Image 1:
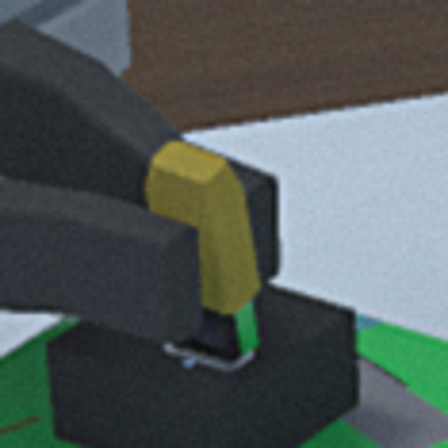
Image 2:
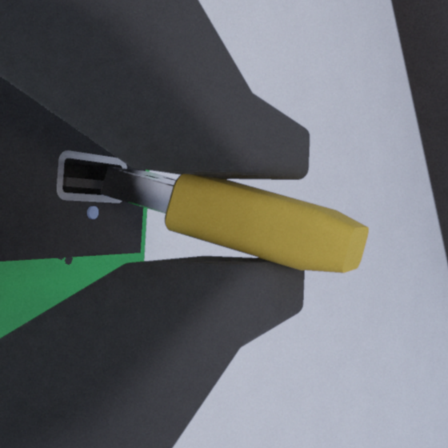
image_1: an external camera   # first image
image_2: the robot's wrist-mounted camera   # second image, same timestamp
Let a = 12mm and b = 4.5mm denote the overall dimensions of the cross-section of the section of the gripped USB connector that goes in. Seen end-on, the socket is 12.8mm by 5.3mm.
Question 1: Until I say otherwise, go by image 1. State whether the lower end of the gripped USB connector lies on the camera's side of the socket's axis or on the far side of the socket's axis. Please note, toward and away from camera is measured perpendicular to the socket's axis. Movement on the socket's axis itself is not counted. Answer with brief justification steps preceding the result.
Image 1: tip at (222, 340), socket at (209, 350)
Image 2: tip at (126, 182), socket at (94, 178)
Let g be the gap along the axis, d the offset away from image 1's camera, and s the offset to the right in image 1
s ≈ 2.4 mm
In image 1 it looks 1.6 mm out along the axis: 0.88 g + 0.48 d = 1.6
In image 2 it looks 0.6 mm across the axis (down is positive): -0.81 d - 0.58 s = 0.6
Solving: g = 3.2 mm, d = -2.5 mm
=> Camera's side

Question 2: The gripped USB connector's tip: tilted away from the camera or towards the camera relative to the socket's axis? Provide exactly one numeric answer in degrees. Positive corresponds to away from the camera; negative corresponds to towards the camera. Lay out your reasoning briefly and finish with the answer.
If it were straight, the gripped USB connector would be seen about 61° from end-on
It's seen about 48° from end-on
Its rear end leans 61 - 48 = 13° towards the camera, so its tip points away from the camera
=> 13

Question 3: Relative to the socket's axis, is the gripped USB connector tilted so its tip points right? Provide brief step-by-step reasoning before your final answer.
Tip at (222, 340)
30 mm back along its center line: (197, 206)
If it were straight, that would be at (211, 180)
The difference has a component of 15.6 px left
At about 6.16 px/mm, that's 15.6 / 6.16 = 2.5 mm
Its rear end leans asin(2.5 / 30) = 5° that way, so its tip points right
=> Yes

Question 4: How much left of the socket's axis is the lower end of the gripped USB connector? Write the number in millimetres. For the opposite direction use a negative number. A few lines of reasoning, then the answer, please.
Tip at (222, 340), socket at (209, 350)
Gap along the axis ≈ 3.2 mm
Pushed straight in, it lands at (224, 357)
Its miss has a component of 14.4 px right
Scale that way ≈ 5.98 px/mm
Offset = 14.4 / 5.98 = 2.4 mm
=> -2.4
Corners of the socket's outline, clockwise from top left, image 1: (169, 347), (188, 334), (248, 354), (229, 367)
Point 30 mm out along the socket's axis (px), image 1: (197, 191)
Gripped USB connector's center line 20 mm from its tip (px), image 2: (238, 214)
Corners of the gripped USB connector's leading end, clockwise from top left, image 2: (106, 166), (150, 171), (143, 197), (98, 194)
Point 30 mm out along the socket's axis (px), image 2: (268, 179)
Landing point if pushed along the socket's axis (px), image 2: (109, 182)
